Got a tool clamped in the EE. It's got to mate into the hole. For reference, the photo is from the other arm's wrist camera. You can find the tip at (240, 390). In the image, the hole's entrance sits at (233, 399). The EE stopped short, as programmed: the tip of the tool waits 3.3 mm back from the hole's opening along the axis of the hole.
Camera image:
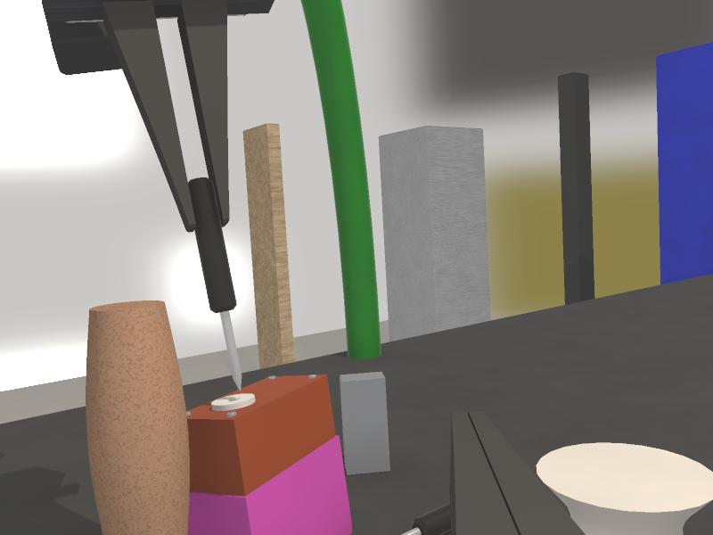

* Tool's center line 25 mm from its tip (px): (229, 337)
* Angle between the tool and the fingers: 0 deg
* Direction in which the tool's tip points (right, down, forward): [0.20, 0.98, -0.01]
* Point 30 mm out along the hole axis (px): (223, 335)
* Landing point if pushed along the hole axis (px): (241, 397)

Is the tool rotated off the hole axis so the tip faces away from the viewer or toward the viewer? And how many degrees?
3 deg toward

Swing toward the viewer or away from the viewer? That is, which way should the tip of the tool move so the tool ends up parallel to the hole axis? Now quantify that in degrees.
3 deg away

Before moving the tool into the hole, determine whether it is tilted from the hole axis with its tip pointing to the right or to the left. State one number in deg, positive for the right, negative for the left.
3

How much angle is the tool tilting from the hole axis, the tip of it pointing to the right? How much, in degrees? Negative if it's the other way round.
3
